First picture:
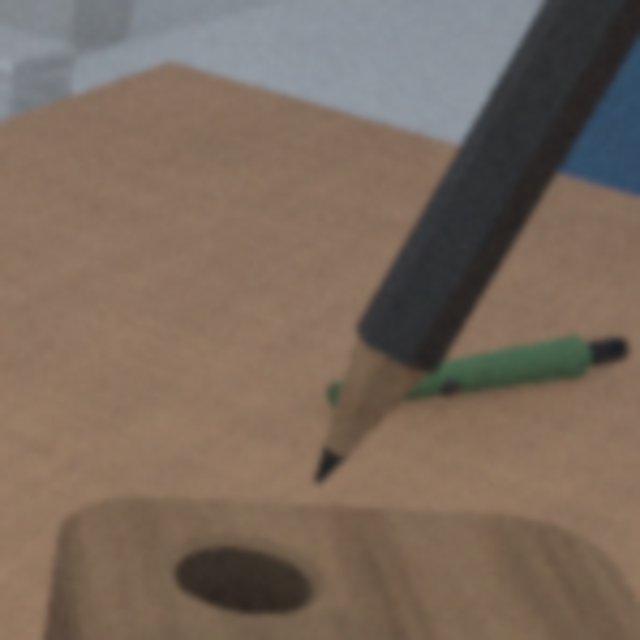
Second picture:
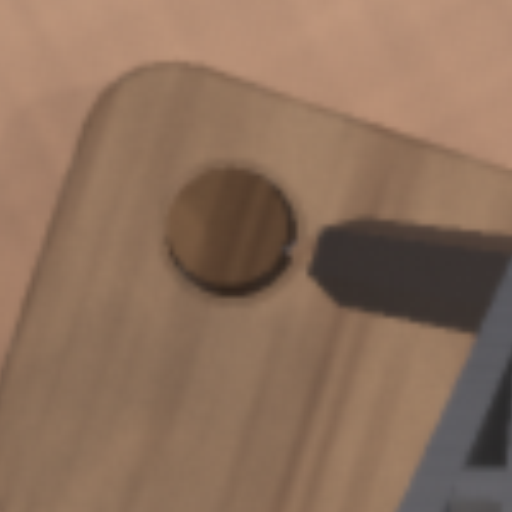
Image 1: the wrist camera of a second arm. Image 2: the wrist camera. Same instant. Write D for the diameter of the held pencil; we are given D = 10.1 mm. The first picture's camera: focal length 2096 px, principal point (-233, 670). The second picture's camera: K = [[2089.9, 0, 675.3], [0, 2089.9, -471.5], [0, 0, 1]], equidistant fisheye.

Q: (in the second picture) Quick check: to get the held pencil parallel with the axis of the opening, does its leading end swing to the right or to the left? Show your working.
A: Leading end at (287, 250)
30 mm back along its center line: (404, 270)
If it were straight, that would be at (303, 264)
The difference has a component of 103.0 px to the right
At about 9.86 px/mm, that's 103.0 / 9.86 = 10.4 mm
Its rear end leans asin(10.4 / 30) = 20° that way, so its leading end points to the left
Answer: Right
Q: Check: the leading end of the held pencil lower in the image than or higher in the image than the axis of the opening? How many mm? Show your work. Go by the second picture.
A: Leading end at (287, 250), opening at (231, 232)
Gap along the axis ≈ 12.1 mm
Pushed straight in, it lands at (282, 245)
Its miss has a component of 11.2 px toward the bottom of the picture
Scale that way ≈ 8.2 px/mm
Offset = 11.2 / 8.2 = 1.4 mm
Answer: 1.4 mm lower
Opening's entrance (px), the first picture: (244, 572)
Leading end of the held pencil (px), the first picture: (317, 482)
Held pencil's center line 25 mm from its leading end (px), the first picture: (433, 285)
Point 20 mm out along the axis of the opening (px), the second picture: (236, 239)
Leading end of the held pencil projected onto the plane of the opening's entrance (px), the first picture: (297, 573)
